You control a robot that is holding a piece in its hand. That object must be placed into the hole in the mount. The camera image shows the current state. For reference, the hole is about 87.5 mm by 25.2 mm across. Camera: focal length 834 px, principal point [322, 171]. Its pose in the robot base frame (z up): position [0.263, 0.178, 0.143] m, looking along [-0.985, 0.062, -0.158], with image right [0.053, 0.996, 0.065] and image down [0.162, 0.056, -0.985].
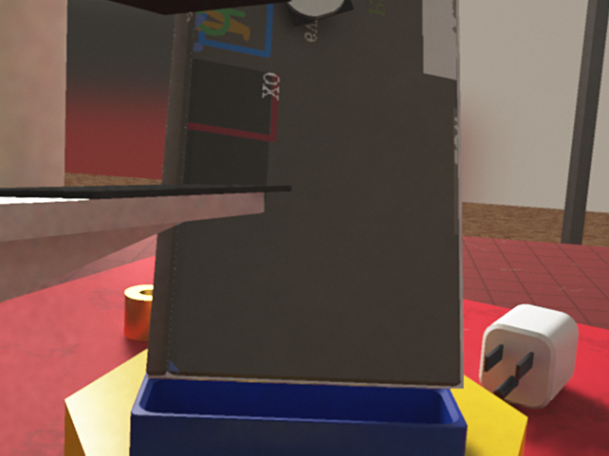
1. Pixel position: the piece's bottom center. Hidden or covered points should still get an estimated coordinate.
[308, 383]
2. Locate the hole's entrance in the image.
[299, 396]
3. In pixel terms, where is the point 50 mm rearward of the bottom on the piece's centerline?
[315, 201]
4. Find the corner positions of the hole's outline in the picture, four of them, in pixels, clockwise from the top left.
[155, 373], [439, 385], [456, 422], [142, 410]
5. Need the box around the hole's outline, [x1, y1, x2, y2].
[142, 373, 456, 422]
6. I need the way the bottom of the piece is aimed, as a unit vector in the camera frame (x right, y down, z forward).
[-0.03, 0.97, -0.26]
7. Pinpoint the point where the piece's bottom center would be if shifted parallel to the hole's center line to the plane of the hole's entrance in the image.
[306, 426]
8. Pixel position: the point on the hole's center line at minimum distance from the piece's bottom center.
[302, 356]
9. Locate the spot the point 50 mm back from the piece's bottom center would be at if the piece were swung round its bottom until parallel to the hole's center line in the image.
[321, 200]
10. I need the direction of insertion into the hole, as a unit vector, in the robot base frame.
[0.00, 0.00, -1.00]
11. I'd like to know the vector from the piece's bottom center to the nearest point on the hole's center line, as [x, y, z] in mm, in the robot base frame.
[-18.8, -1.2, 0.0]
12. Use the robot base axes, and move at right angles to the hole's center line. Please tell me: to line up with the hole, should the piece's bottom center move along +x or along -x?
-x
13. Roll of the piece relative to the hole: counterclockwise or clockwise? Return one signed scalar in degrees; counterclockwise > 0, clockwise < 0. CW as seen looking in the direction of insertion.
20
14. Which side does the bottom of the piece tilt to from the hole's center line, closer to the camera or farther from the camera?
closer
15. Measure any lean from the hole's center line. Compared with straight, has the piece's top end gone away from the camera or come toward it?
Away
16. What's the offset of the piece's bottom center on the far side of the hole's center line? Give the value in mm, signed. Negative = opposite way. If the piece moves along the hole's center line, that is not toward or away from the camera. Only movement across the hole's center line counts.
-18.7
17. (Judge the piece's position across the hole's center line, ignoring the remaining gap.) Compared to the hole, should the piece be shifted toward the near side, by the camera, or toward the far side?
Toward the far side, 18.7 mm.
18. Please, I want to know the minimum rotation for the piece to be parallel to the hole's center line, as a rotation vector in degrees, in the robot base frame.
[0, 24, 0]
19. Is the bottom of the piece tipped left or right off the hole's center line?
right
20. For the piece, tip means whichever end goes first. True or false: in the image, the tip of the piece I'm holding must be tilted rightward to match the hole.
False
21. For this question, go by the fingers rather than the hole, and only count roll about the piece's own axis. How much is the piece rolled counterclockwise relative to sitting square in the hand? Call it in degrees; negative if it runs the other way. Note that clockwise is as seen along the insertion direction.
20
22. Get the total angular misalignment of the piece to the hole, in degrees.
24°
